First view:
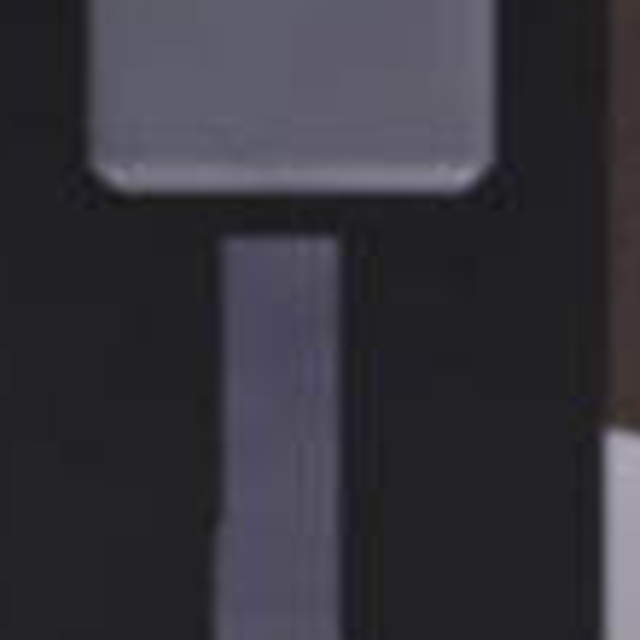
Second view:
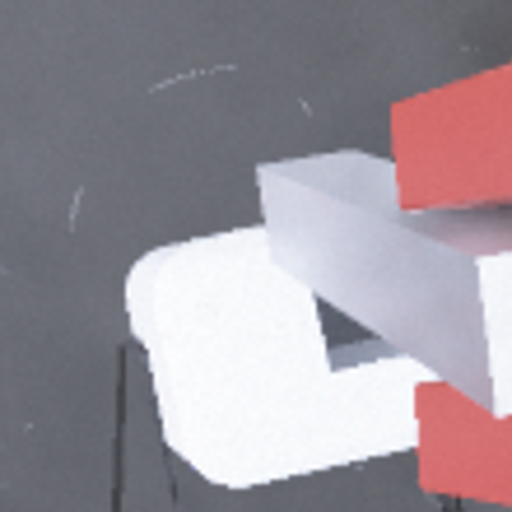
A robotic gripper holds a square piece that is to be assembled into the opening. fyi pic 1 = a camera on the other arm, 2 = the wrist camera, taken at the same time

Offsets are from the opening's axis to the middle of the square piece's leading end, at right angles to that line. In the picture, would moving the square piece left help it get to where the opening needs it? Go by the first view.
Yes
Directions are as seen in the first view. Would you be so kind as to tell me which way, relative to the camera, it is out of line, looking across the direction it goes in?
Away from the camera
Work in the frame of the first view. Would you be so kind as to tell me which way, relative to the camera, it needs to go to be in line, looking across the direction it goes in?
Toward the camera
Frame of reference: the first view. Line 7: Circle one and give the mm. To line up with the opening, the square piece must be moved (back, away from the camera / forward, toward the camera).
Forward, toward the camera, 11.8 mm
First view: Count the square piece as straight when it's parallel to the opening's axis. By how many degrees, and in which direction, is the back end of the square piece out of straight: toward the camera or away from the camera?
7°, toward the camera
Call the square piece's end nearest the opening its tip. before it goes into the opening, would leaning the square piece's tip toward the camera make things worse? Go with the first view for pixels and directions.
no
